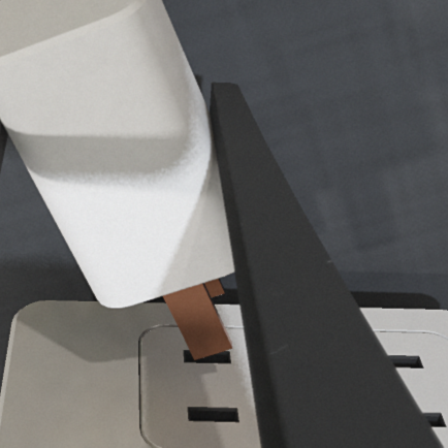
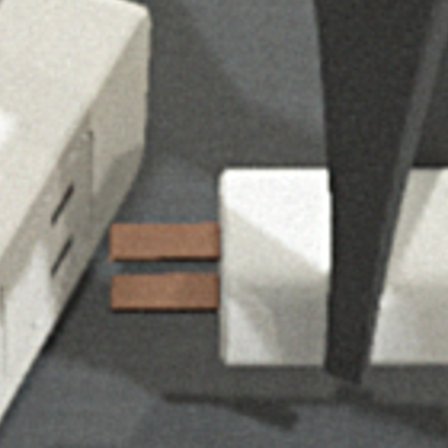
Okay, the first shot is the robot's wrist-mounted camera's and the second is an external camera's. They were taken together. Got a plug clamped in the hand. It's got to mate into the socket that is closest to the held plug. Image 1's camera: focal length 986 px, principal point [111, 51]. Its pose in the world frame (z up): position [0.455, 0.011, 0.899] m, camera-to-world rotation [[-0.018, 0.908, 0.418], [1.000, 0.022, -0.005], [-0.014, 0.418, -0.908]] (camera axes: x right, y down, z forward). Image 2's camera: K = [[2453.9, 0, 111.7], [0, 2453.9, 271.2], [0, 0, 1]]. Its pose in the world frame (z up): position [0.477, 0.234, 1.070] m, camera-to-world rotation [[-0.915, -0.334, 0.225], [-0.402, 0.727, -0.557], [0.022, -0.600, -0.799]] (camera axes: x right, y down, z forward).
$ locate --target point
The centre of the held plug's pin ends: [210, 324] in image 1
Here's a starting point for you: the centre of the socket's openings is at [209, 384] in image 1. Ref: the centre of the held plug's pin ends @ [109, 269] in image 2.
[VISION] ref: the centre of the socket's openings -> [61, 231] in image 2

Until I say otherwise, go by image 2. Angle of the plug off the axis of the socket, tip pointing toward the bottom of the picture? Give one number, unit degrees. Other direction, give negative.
20
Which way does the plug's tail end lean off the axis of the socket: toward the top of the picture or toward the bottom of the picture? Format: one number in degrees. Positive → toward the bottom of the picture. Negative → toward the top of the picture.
-20
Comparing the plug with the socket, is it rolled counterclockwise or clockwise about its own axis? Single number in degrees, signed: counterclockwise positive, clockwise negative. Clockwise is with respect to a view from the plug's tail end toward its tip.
0
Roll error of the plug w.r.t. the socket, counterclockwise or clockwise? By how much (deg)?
0°
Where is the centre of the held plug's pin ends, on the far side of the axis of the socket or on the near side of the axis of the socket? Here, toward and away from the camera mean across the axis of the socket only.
Far side
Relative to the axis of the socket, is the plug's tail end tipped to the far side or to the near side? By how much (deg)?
Far side, 12°
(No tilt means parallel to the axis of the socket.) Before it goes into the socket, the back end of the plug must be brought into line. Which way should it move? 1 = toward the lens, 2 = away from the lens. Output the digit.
1
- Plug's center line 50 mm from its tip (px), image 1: [89, 71]
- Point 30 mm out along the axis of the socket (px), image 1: [222, 228]
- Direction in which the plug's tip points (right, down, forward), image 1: [0.38, 0.83, 0.42]
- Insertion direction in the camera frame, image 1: [-0.02, 0.91, 0.42]
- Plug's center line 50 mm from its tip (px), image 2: [440, 267]
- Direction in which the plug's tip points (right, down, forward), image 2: [-1.00, 0.01, 0.02]
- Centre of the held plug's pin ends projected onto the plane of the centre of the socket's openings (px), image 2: [61, 251]
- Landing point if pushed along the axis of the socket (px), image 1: [207, 362]
